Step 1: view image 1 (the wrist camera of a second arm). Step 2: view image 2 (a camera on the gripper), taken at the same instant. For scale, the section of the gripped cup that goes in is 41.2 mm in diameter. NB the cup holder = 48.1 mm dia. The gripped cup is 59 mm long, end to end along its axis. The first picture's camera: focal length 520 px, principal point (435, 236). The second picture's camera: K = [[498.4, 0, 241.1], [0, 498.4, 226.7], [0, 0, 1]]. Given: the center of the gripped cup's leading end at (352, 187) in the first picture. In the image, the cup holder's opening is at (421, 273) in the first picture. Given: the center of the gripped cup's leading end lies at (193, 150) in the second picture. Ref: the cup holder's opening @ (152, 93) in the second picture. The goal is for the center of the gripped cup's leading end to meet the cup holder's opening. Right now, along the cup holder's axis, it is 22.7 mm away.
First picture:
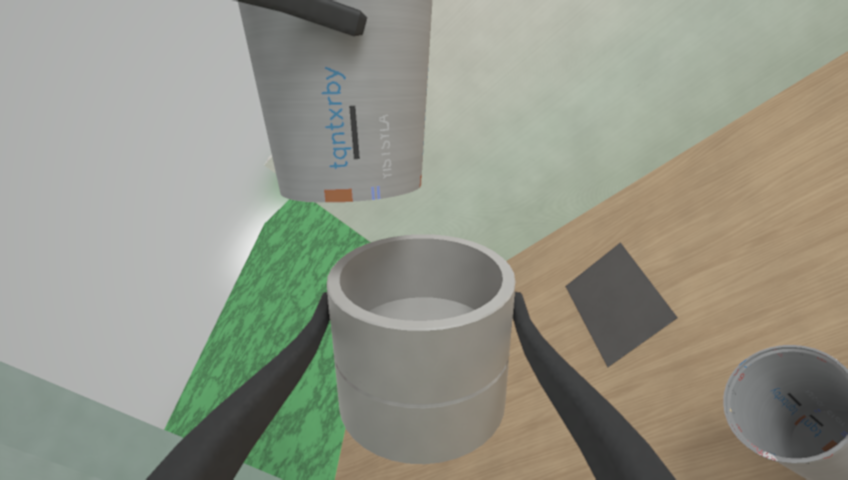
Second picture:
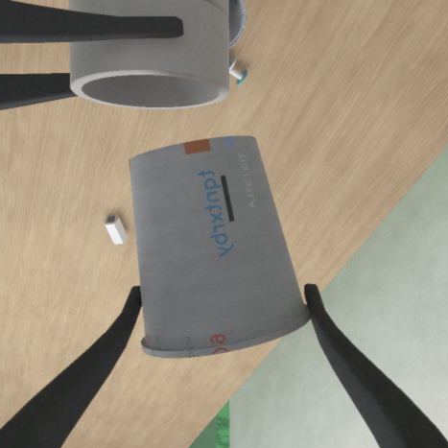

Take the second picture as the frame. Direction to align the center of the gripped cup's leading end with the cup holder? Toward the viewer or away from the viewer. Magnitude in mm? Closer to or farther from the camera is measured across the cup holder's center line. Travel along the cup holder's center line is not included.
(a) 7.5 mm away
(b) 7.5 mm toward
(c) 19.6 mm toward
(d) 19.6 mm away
d

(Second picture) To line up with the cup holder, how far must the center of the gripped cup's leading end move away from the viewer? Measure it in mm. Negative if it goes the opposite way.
19.6

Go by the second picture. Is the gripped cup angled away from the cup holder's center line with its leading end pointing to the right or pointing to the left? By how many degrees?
10° left

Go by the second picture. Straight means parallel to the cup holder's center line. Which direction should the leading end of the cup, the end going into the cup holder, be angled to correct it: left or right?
right
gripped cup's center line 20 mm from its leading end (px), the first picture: (346, 118)
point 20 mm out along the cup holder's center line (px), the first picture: (420, 211)
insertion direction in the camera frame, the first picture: [0.00, 0.90, 0.44]
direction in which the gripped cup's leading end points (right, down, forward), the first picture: [0.03, 0.96, 0.27]
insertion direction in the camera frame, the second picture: [-0.01, -1.00, -0.03]
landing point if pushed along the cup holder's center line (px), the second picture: (192, 79)
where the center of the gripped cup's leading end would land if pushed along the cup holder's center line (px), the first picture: (356, 255)

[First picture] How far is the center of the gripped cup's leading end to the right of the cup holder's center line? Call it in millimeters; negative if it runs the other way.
-19.4
